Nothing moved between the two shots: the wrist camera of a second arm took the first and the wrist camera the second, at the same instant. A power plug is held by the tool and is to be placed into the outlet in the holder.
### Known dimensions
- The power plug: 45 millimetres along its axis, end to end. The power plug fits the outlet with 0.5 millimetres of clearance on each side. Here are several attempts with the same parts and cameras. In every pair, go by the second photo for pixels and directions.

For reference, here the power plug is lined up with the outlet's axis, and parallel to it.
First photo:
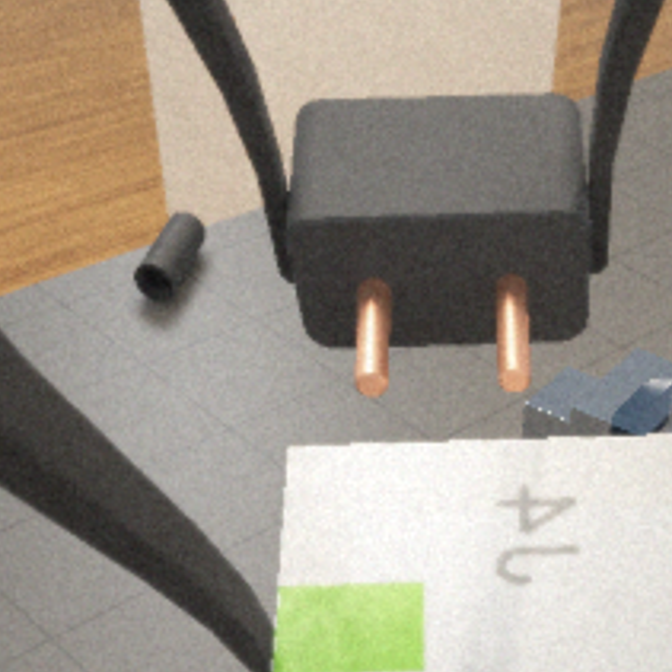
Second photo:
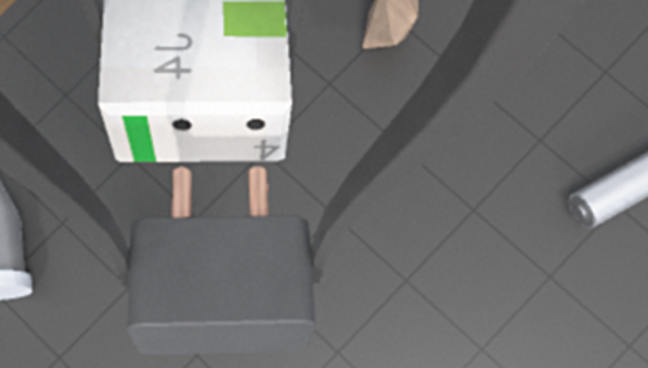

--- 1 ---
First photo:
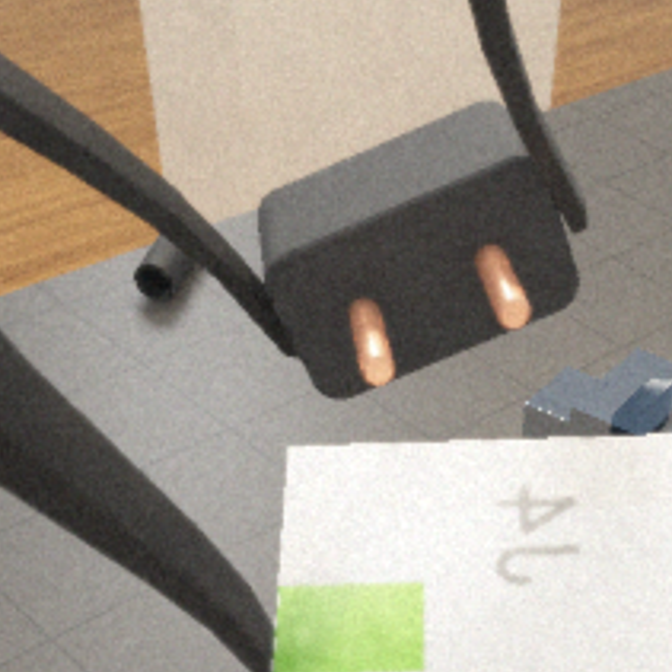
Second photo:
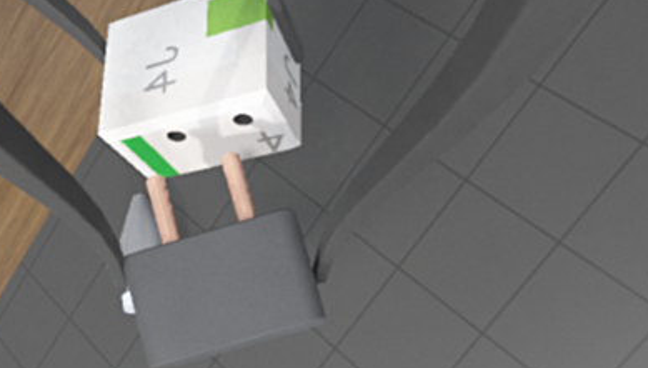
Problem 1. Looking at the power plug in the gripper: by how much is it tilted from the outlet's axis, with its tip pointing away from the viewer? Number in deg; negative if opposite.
-11
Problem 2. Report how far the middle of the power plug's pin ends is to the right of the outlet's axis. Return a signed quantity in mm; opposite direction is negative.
-3.8
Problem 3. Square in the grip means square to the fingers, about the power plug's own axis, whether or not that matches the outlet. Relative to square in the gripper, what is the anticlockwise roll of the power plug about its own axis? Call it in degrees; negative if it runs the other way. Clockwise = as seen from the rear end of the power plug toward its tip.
8
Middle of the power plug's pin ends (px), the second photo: (191, 166)
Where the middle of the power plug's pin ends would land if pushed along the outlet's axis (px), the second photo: (194, 115)
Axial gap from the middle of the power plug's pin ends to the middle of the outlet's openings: 14.7 mm

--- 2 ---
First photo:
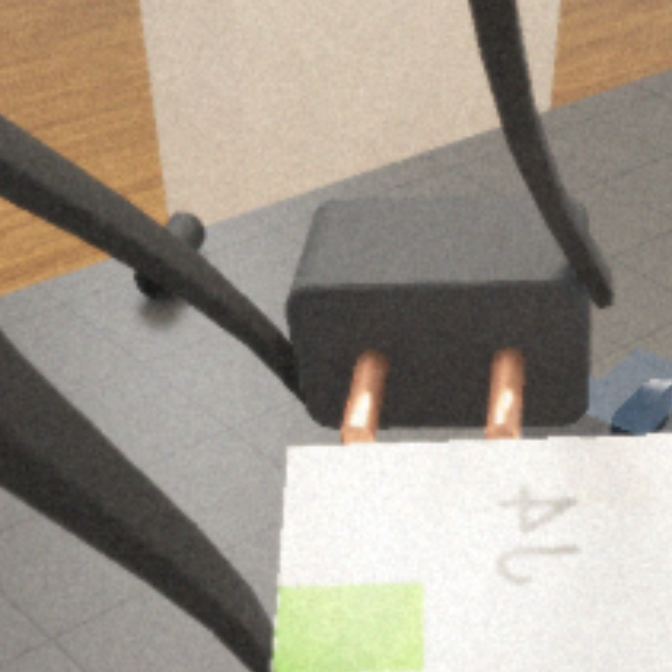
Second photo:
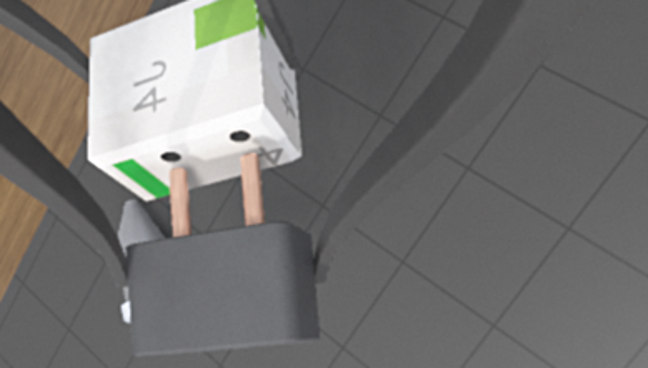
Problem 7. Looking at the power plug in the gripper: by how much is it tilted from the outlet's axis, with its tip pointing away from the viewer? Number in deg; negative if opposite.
-13
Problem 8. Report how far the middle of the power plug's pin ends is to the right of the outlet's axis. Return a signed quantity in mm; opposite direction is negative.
1.8
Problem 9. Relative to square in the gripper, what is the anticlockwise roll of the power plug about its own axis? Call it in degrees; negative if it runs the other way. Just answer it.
23
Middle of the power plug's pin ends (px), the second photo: (212, 162)
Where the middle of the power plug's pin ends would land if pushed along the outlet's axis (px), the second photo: (212, 145)
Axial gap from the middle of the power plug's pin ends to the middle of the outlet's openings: 4.7 mm

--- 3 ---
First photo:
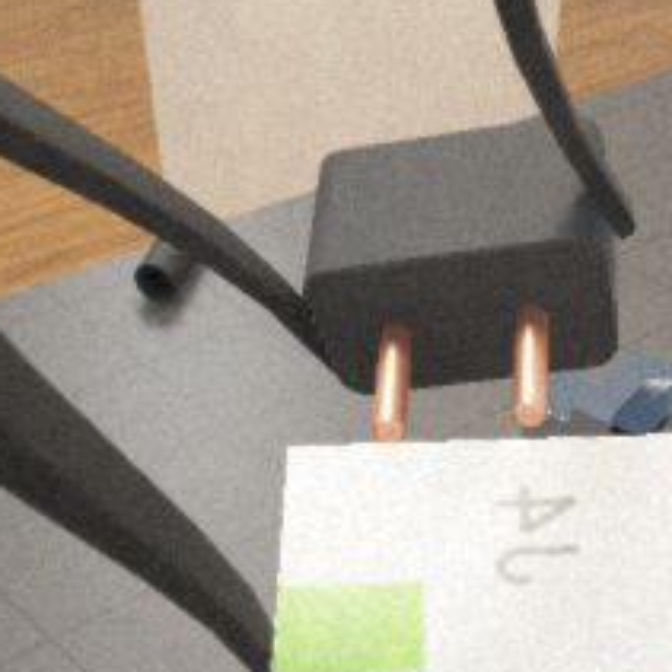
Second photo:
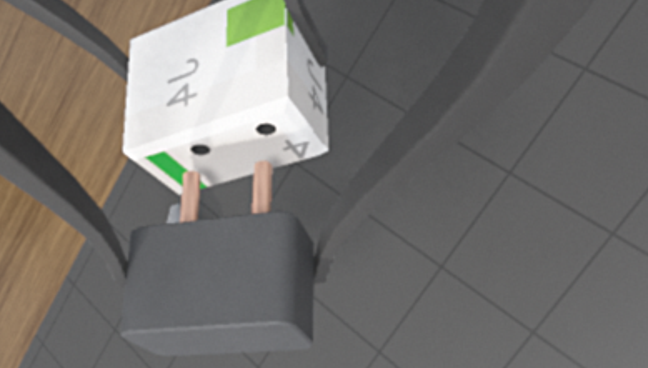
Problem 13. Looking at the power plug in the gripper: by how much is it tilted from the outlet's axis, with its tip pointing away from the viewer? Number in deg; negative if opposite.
-2
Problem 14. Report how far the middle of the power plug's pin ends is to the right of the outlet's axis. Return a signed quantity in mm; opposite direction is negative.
-1.2
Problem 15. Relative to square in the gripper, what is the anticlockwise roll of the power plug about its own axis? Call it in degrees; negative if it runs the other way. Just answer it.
21
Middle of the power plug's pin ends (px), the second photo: (227, 168)
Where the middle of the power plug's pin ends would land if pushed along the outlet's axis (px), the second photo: (227, 143)
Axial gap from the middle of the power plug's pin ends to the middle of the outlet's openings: 7.4 mm
